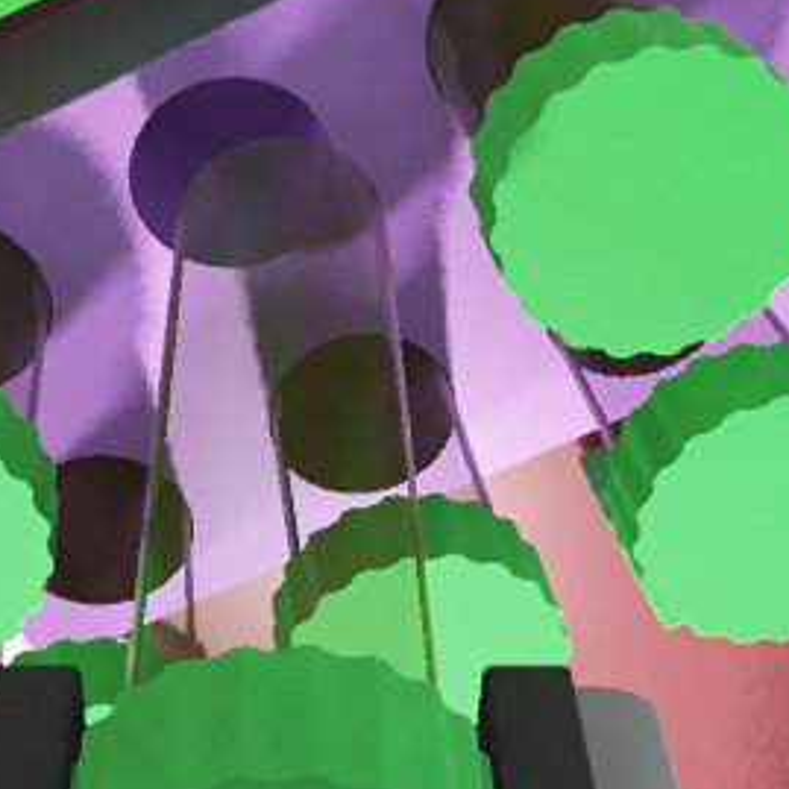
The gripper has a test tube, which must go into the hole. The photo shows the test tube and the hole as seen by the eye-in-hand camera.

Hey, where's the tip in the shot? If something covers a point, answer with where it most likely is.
[281, 224]
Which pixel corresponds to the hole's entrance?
[232, 175]
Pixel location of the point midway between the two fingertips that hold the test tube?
[281, 709]
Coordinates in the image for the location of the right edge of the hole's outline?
[335, 158]
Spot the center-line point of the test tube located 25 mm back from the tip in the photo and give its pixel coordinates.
[281, 343]
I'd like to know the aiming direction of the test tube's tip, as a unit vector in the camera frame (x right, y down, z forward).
[0.00, -0.55, 0.84]
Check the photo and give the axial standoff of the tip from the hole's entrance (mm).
9
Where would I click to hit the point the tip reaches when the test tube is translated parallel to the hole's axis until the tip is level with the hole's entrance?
[275, 194]
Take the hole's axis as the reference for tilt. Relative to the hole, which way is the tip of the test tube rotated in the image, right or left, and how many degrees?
Right, 6 degrees
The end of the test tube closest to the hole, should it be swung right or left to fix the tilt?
It should be swung left.
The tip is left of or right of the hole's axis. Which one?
right
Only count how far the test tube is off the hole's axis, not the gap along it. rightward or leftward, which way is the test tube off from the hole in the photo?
rightward
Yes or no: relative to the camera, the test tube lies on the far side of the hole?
Yes
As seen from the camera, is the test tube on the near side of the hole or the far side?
far
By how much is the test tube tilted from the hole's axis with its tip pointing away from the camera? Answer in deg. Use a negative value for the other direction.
-6
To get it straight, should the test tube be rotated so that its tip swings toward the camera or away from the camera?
Away from the camera
